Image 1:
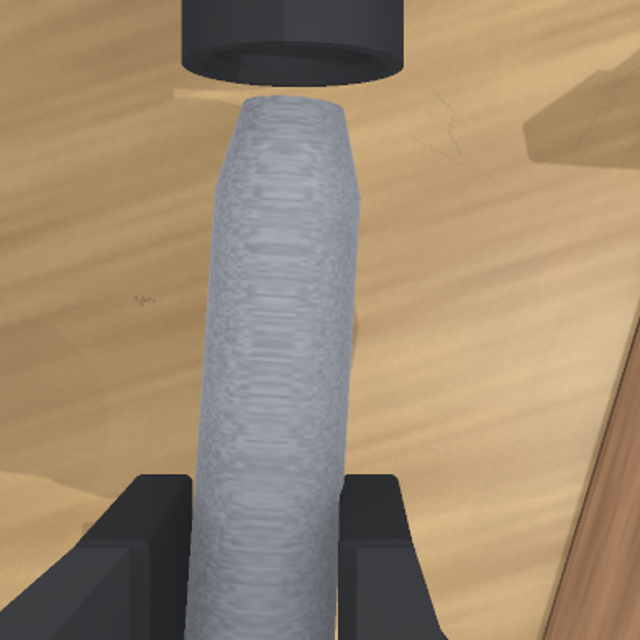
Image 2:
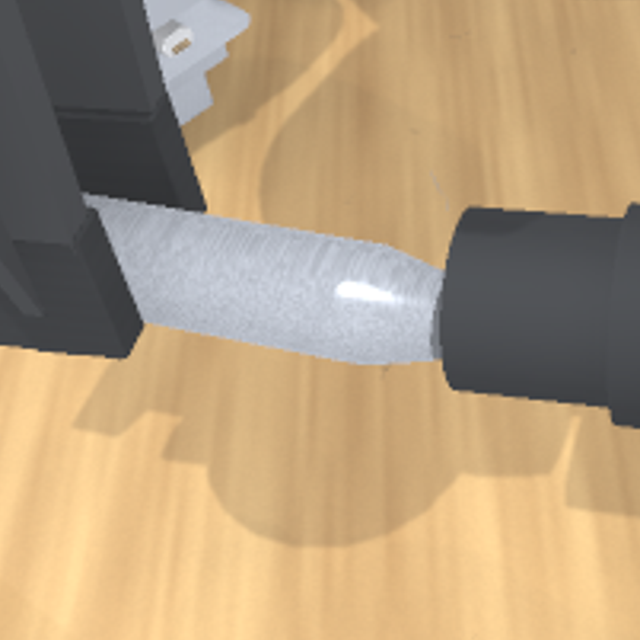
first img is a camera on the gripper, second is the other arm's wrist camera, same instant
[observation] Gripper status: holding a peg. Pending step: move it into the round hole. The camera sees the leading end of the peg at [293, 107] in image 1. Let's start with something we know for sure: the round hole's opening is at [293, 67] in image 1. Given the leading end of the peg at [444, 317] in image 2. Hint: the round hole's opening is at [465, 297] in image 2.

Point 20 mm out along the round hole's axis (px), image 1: [293, 256]
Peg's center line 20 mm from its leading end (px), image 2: [302, 291]
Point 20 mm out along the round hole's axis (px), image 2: [318, 283]
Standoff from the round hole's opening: 3.5 mm
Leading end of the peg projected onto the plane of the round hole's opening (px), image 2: [470, 320]
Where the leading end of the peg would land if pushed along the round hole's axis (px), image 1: [293, 75]
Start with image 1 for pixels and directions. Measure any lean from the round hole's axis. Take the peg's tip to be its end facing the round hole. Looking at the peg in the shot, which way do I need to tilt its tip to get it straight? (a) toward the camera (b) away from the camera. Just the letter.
a
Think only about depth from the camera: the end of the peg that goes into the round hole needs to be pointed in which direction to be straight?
Toward the camera
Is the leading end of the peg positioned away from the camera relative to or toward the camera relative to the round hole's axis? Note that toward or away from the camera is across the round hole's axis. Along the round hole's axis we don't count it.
Away
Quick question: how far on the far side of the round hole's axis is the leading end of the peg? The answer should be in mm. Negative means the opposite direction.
4.5
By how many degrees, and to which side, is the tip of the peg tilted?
4° to the right
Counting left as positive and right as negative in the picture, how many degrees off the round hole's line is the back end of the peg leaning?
4°
